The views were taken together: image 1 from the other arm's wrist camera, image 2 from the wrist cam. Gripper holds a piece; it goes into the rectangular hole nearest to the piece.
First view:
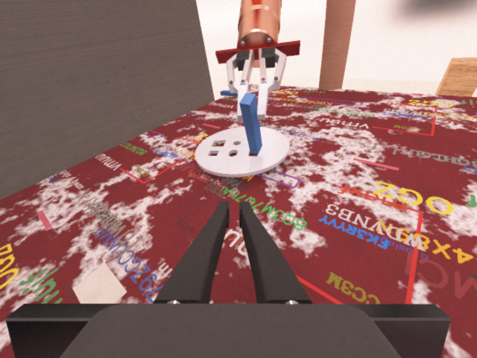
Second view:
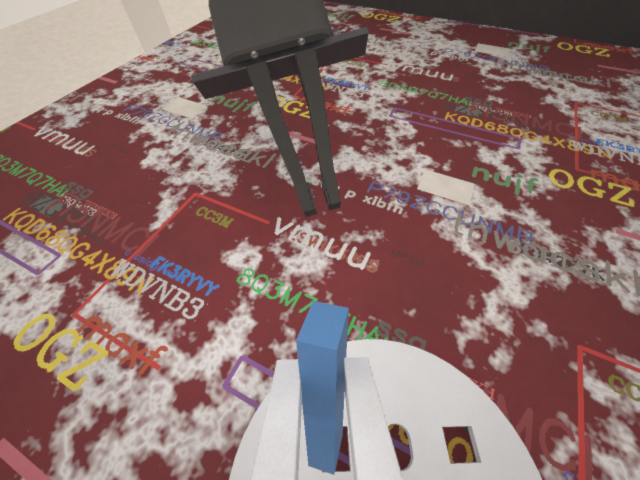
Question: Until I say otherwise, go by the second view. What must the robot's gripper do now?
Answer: Tilt the piece's back end 22° toward the bottom of the picture, pivoting on its tip. Twist it 17° anticlockwise, as seen from its back end. Move the piece 4 mm to the right and 1 mm toward the top of the picture. Then guide it straight in.
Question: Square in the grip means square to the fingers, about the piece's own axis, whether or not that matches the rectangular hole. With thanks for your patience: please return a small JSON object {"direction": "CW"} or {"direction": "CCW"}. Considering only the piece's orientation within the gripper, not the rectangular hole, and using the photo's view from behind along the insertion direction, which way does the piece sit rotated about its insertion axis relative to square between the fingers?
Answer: {"direction": "CW"}
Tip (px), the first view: (256, 149)
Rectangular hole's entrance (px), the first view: (253, 152)
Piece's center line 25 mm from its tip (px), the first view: (254, 137)
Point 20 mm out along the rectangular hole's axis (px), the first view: (252, 140)
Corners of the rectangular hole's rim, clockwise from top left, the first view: (249, 149), (258, 149), (257, 156), (247, 156)
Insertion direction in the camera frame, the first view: [0.12, 0.78, 0.61]
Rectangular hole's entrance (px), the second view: (335, 448)
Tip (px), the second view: (326, 450)
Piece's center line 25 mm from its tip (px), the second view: (325, 423)
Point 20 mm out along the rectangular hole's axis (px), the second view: (336, 449)
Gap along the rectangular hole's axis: 6 mm
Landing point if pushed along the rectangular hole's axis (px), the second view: (325, 449)
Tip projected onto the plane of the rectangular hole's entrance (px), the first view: (256, 152)
